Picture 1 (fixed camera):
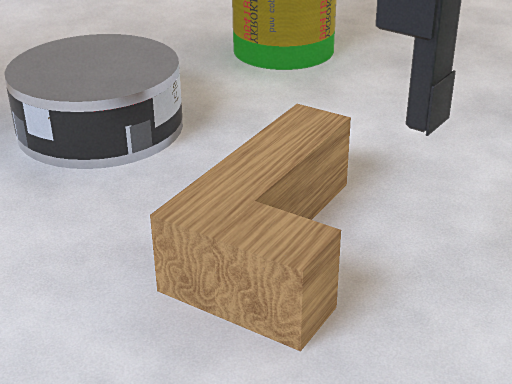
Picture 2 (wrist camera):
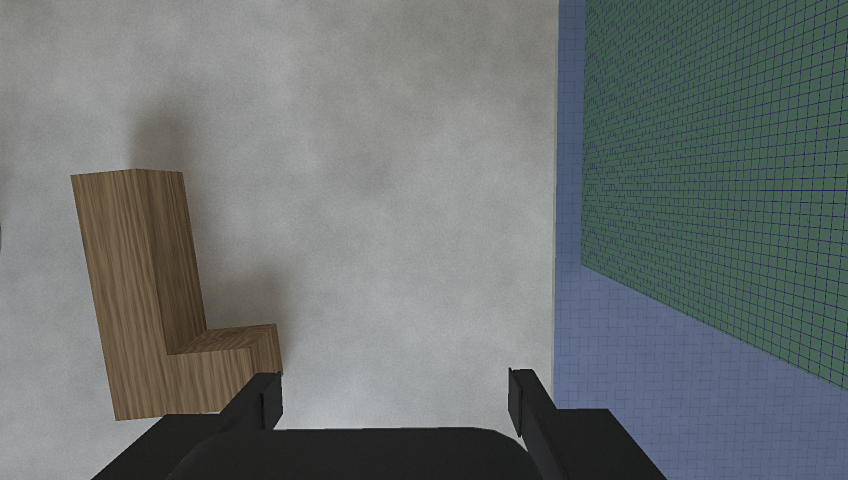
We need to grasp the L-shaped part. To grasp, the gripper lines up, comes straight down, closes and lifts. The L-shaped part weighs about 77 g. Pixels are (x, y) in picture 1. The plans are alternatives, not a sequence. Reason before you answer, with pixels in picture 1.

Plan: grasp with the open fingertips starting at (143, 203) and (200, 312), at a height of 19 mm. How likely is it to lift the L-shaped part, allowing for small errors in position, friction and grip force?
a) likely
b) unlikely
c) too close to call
Way in: clear.
The fingers overlap it by 16 mm from their tips.
They meet a corner or a slope.
That's too steep for friction to hold.
Answer: b

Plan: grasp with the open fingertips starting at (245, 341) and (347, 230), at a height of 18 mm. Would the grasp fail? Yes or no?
Way in: clear.
The fingers overlap it by 17 mm from their tips.
Width at the pads: 26 mm
Once gripped, the pads press on it head-on.
Weight: about 77 g
Center of mass: (264, 215), 44 mm horizontally from the middle of where it's gripped
The pads can hold that.
Answer: No

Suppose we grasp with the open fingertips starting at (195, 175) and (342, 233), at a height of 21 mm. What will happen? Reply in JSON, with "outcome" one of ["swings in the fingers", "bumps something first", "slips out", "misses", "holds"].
Way in: clear.
The fingers overlap it by 14 mm from their tips.
Width at the pads: 27 mm
Once gripped, the pads press on it head-on.
Weight: about 77 g
Center of mass: (264, 215), 8 mm horizontally from the middle of where it's gripped
The pads can hold that.
Answer: {"outcome": "holds"}
